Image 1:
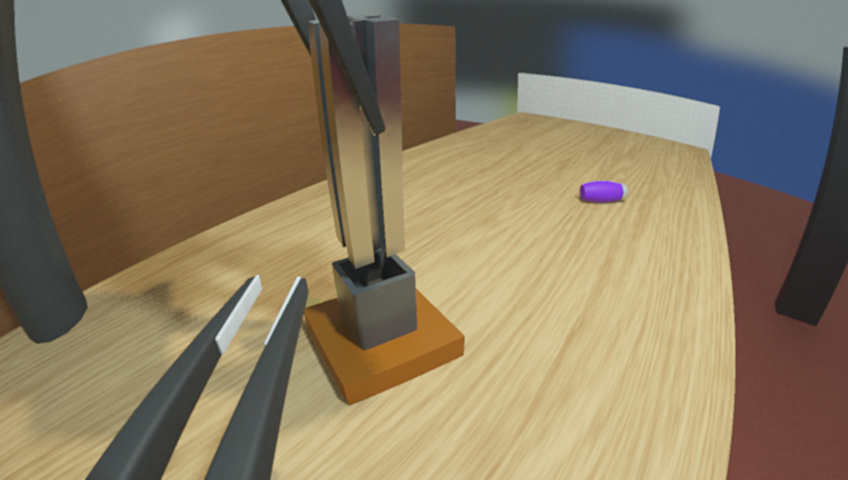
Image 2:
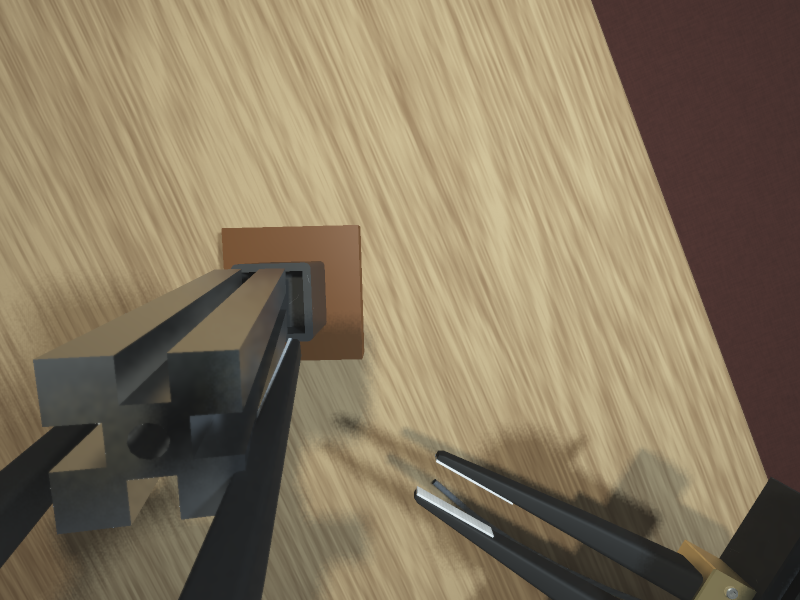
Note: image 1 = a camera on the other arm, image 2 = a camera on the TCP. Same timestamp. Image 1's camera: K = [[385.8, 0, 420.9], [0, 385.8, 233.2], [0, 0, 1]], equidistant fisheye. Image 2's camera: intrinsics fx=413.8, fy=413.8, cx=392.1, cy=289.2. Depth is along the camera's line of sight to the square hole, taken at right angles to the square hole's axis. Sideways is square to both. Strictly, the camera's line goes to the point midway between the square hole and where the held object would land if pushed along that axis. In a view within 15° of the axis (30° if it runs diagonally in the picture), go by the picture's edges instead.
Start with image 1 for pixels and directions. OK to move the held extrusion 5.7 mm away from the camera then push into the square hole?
Not yet. That move goes the wrong way. Tilt the held extrusion's back end 12° away from the camera, pivoting on its leading end. Move the held extrusion 5.7 mm towards the camera. Then push it straight in.
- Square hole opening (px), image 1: (371, 268)
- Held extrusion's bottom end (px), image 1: (369, 243)
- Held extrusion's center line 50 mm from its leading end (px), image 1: (362, 167)
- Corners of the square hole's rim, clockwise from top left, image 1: (338, 263), (384, 249), (407, 272), (357, 289)
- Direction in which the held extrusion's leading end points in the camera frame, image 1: [0.00, 0.77, 0.64]
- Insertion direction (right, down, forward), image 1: [0.02, 0.88, 0.47]
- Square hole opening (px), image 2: (272, 303)
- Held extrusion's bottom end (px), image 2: (252, 301)
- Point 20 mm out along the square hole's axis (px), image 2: (259, 308)
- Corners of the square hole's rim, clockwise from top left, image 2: (239, 272), (302, 270), (305, 333), (242, 334)
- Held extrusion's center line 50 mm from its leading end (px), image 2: (231, 330)
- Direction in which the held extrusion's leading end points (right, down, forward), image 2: [-0.19, -0.16, 0.97]
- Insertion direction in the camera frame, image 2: [0.00, -0.09, 1.00]
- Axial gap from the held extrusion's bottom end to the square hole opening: 13.0 mm
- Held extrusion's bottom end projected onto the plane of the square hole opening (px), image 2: (261, 298)
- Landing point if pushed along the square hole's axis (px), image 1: (371, 262)
